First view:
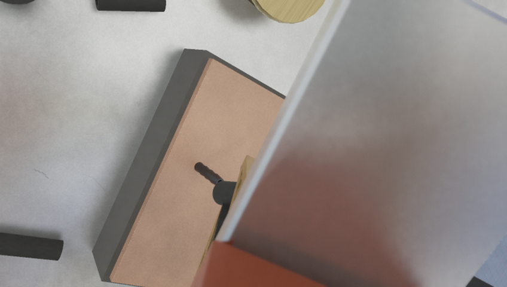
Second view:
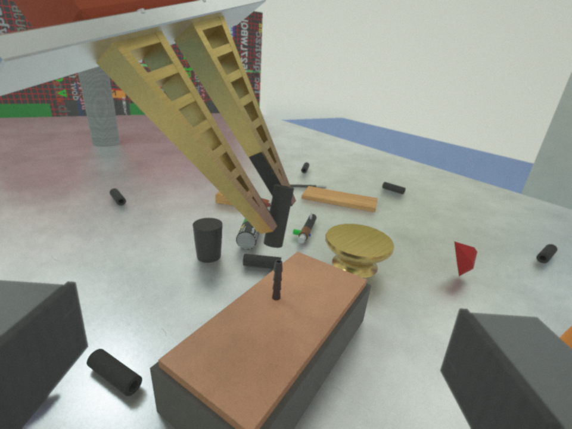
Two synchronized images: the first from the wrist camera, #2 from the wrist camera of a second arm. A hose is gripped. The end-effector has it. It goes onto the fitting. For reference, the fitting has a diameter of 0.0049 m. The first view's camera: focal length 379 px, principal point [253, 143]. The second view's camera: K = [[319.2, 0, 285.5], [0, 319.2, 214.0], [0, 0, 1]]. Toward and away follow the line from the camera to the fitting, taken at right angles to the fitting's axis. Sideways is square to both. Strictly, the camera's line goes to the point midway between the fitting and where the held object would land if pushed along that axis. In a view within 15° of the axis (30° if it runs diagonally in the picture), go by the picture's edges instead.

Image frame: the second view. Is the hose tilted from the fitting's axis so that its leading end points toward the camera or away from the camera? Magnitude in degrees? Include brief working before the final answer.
If it were straight, the hose would be seen about 59° from end-on
It's seen about 74° from end-on
Its rear end leans 74 - 59 = 15° away from the camera, so its leading end points toward the camera
=> Toward, 15 degrees

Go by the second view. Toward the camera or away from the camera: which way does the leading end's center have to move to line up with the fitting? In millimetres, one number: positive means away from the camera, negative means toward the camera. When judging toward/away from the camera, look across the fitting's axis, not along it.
0.0
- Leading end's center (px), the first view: [222, 193]
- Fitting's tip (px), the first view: [220, 182]
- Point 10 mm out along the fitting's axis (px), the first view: [230, 190]
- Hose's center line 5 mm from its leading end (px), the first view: [229, 193]
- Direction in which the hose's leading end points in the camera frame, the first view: [-0.57, 0.04, 0.82]
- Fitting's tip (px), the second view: [278, 261]
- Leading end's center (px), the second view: [272, 244]
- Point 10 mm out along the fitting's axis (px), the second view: [279, 245]
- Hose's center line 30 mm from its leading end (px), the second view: [284, 187]
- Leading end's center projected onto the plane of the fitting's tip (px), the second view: [271, 261]
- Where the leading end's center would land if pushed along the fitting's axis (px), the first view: [212, 185]

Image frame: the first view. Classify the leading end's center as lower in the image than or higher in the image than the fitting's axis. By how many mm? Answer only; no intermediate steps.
Lower, 2.7 mm

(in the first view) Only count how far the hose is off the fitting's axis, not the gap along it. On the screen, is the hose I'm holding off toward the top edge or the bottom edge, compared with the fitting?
bottom
